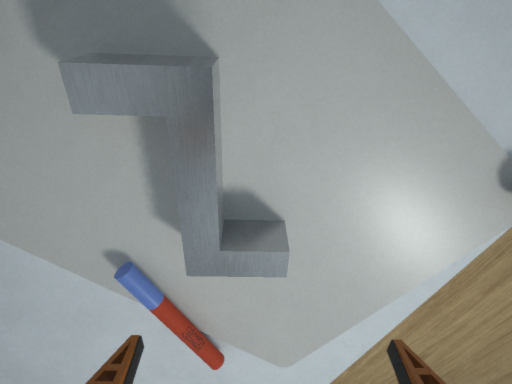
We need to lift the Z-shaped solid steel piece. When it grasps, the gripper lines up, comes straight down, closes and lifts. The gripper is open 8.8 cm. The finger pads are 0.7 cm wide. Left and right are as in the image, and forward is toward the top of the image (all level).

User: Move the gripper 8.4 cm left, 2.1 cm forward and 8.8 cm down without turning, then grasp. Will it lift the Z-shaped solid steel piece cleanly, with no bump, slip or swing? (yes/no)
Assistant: no
